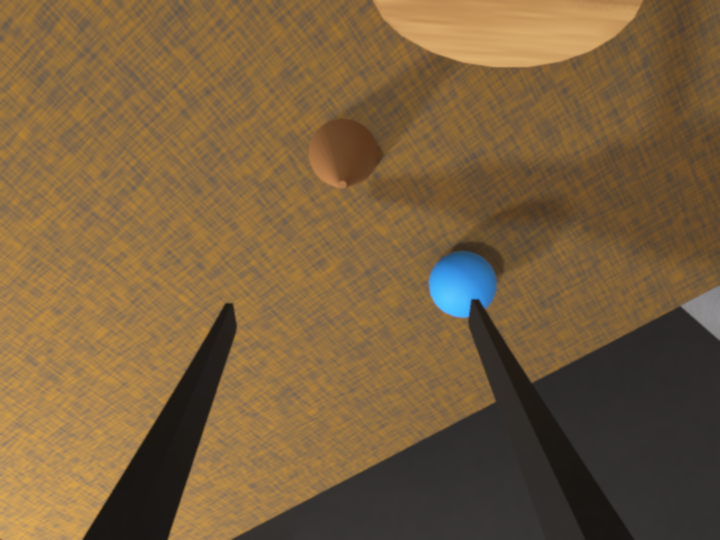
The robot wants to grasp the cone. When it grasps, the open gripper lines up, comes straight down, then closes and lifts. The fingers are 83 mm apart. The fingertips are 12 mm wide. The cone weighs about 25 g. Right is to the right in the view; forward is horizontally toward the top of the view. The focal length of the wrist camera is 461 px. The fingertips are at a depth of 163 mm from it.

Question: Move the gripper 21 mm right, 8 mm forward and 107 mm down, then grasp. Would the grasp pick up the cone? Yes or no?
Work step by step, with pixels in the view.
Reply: Open fingertips: [313, 191] and [464, 189]
Their height above the table: 33 mm
Way in: clear.
The fingers overlap it by 13 mm from their tips.
They only catch its edge, so the first finger pushes it aside.
Answer: No

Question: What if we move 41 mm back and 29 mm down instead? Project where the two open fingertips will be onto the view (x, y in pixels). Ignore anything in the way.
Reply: [260, 353] and [444, 350]

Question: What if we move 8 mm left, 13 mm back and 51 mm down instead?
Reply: [244, 275] and [423, 272]

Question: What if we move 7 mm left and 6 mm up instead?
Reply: [210, 324] and [452, 320]

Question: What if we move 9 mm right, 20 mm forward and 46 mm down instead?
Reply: [274, 212] and [471, 209]

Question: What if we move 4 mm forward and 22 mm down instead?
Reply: [245, 273] and [458, 270]

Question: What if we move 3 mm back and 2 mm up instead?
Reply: [235, 323] and [469, 319]

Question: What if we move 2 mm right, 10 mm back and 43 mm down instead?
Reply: [262, 279] and [448, 276]
